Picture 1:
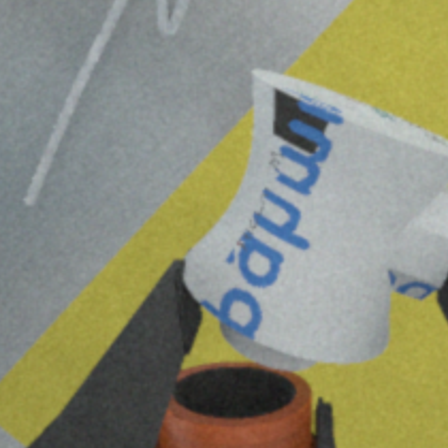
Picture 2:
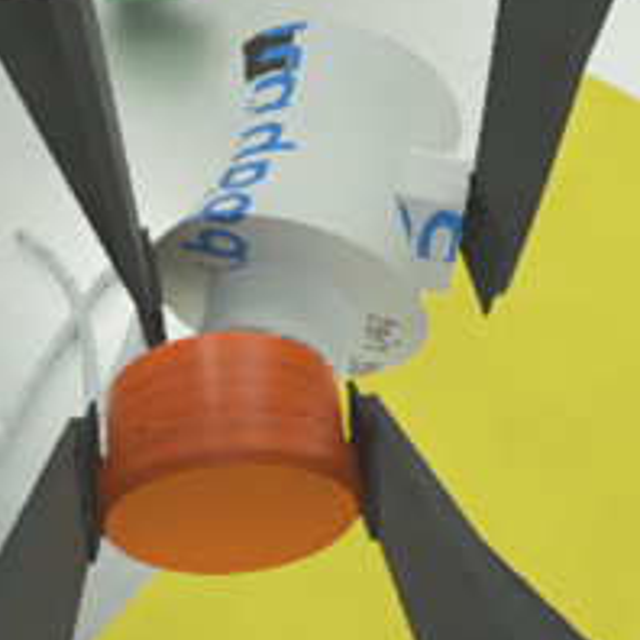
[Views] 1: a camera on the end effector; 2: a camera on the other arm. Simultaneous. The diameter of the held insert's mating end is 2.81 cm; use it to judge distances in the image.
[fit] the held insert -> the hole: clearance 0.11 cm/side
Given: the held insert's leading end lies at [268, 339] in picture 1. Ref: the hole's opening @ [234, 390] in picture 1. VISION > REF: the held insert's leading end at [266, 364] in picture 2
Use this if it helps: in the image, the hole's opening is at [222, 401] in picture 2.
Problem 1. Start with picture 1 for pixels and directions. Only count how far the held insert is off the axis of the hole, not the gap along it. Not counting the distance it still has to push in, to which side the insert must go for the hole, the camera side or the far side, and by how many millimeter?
To the camera side, 6 mm.
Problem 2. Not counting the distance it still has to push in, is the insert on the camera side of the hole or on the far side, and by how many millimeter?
On the far side, 6 mm.
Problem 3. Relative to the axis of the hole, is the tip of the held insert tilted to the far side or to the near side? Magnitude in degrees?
10 deg to the far side
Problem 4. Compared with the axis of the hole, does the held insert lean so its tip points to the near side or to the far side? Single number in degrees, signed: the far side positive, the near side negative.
10
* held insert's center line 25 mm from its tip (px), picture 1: [304, 257]
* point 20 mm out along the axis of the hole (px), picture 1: [232, 318]
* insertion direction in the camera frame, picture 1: [0.00, 1.00, -0.01]
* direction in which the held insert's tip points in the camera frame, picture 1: [-0.35, 0.93, 0.13]
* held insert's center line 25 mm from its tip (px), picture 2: [299, 255]
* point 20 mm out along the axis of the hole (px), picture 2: [215, 311]
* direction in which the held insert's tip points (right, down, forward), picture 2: [-0.32, 0.76, -0.56]
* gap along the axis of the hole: 12 mm
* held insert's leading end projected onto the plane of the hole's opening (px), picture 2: [272, 417]
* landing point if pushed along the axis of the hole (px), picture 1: [269, 380]
